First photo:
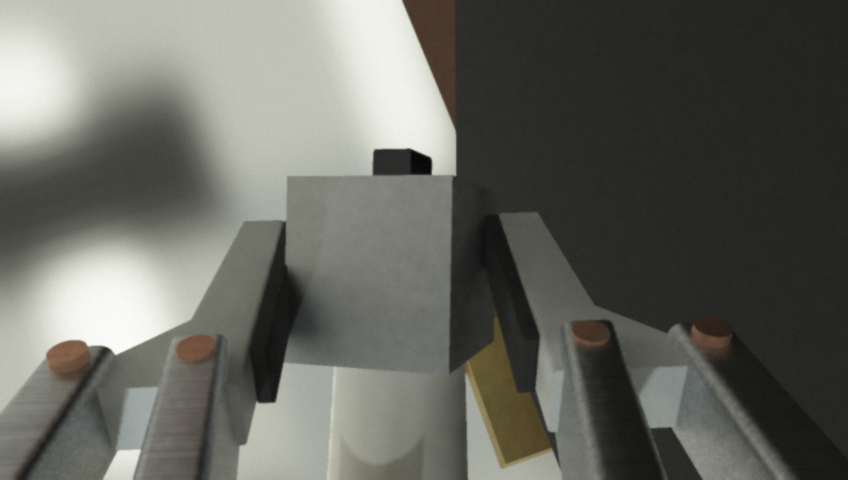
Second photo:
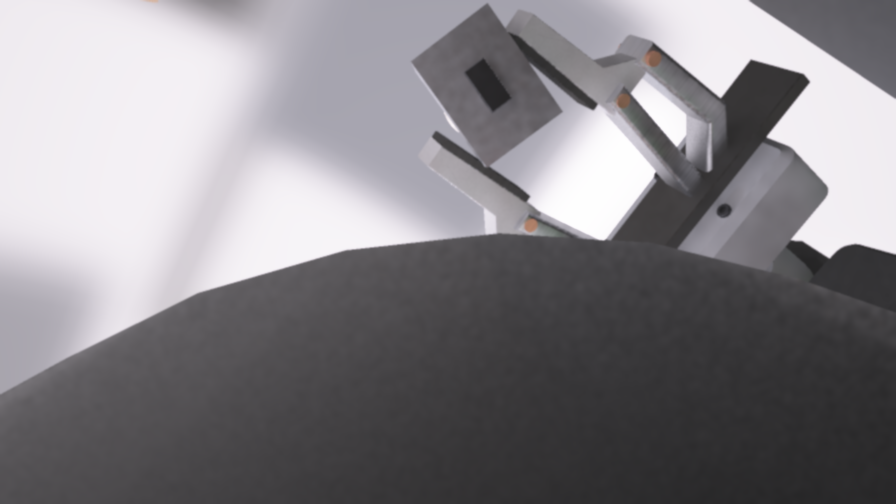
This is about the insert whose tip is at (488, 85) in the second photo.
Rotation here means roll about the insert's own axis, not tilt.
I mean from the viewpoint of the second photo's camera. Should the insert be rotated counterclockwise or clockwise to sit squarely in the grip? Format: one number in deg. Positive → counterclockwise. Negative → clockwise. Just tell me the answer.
18.6

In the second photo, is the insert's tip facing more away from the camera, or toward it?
toward

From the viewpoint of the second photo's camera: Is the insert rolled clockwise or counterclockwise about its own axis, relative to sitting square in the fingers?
clockwise

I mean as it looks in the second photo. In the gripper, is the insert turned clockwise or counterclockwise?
clockwise
